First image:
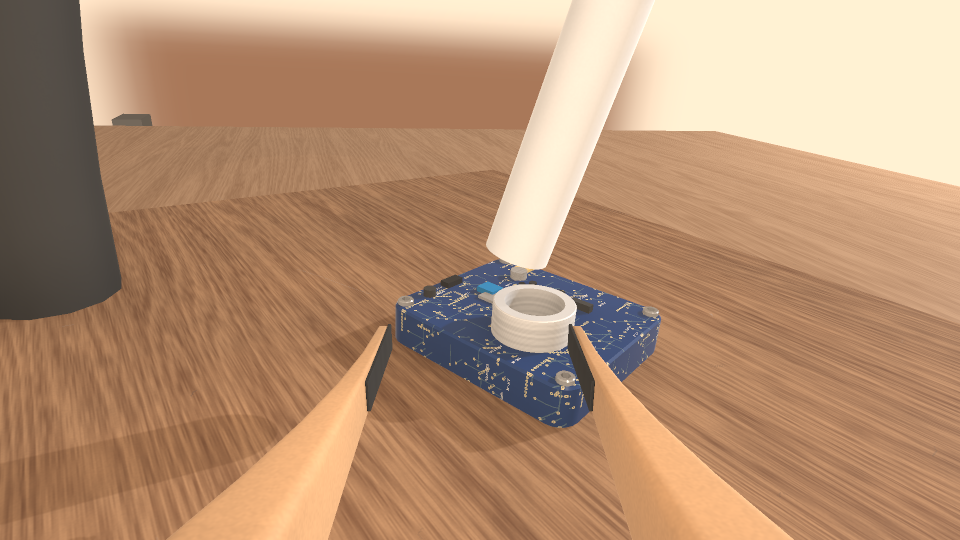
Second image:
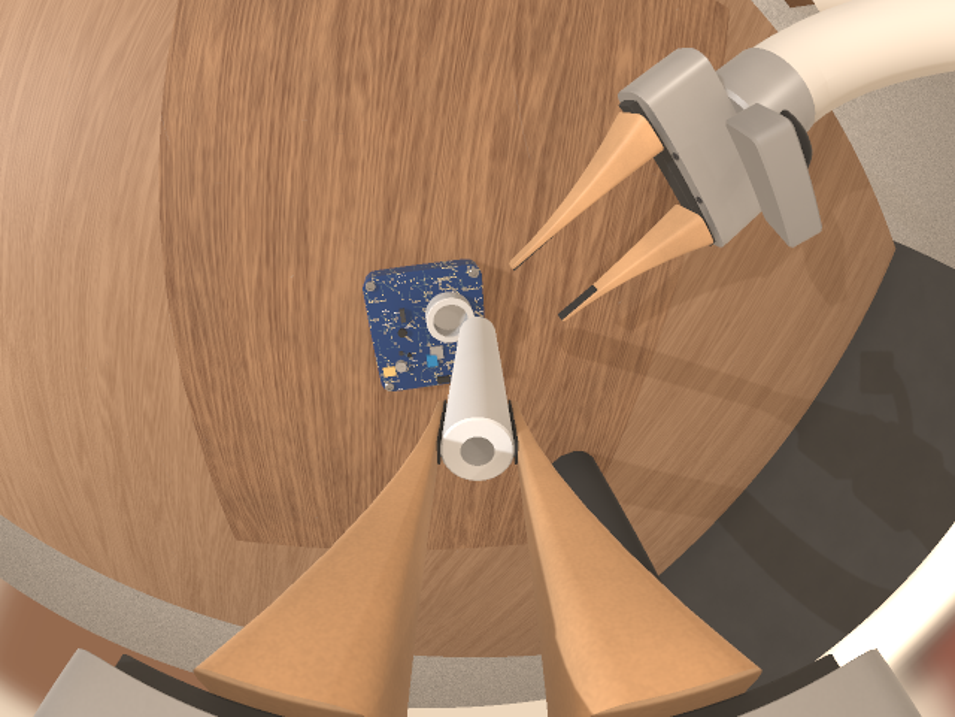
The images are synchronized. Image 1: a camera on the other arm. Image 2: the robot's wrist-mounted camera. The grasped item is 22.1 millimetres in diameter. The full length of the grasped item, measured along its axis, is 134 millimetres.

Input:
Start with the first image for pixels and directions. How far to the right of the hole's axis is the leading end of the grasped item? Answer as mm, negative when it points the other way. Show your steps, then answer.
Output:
Tip at [516, 253], hole at [534, 301]
Gap along the axis ≈ 22.7 mm
Pushed straight in, it lands at [511, 312]
Its miss has a component of 22.3 px left
Scale that way ≈ 2.72 px/mm
Offset = 22.3 / 2.72 = 8.2 mm
Final answer: -8.2
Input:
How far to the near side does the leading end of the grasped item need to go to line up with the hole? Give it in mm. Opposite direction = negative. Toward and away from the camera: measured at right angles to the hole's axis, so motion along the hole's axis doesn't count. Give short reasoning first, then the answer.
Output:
The first image: tip at [516, 253], hole at [534, 301]
The second image: tip at [477, 334], hole at [450, 321]
Let g be the gap along the axis, d the offset away from the first image's camera, and s the offset to the right in the first image
s ≈ -8.2 mm
In the first image it looks 15.6 mm out along the axis: 0.9 g + 0.44 d + 0.01 s = 15.6
In the second image it looks 13.2 mm across the axis (right is positive): -0.92 d - 0.4 s = 13.2
Solving: g = 22.7 mm, d = -10.8 mm
Final answer: -10.8
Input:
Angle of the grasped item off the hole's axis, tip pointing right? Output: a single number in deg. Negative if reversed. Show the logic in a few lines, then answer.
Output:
Tip at [516, 253]
50 mm back along its center line: [571, 109]
If it were straight, that would be at [530, 101]
The difference has a component of 41.8 px right
At about 3.28 px/mm, that's 41.8 / 3.28 = 12.7 mm
Its rear end leans asin(12.7 / 50) = 15° that way, so its tip points left
Final answer: -15
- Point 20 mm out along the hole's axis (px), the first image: [540, 252]
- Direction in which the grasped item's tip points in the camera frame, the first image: [-0.31, 0.87, 0.38]
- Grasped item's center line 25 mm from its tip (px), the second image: [477, 346]
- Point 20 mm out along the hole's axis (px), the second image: [454, 334]
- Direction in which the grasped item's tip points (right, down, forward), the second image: [0.00, -0.31, 0.95]
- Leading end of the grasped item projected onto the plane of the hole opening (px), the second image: [471, 319]
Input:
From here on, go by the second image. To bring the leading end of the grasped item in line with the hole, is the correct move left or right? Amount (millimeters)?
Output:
13.0 mm left
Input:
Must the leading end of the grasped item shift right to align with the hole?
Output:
No
